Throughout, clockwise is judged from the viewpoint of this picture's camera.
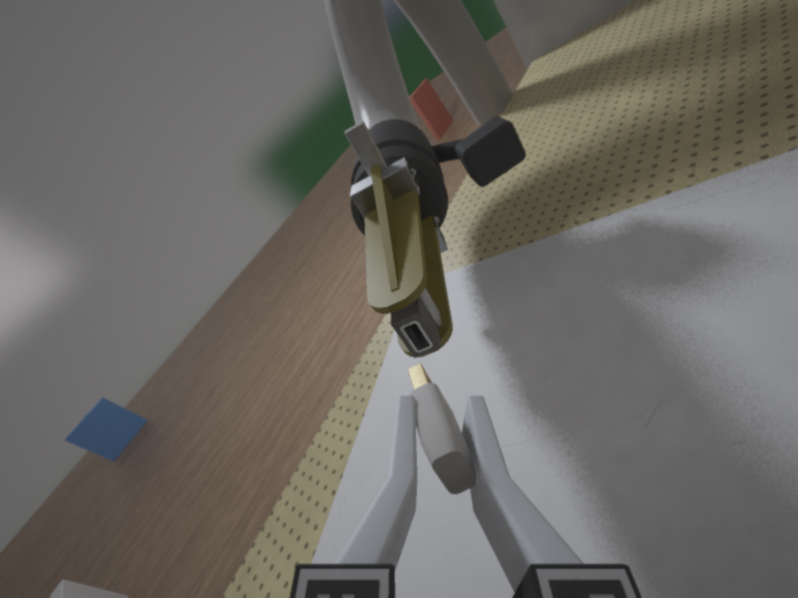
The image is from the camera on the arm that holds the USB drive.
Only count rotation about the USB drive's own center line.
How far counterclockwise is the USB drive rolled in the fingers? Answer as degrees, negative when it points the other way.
+26
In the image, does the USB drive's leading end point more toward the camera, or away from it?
away
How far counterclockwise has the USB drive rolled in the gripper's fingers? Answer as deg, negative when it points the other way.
+26
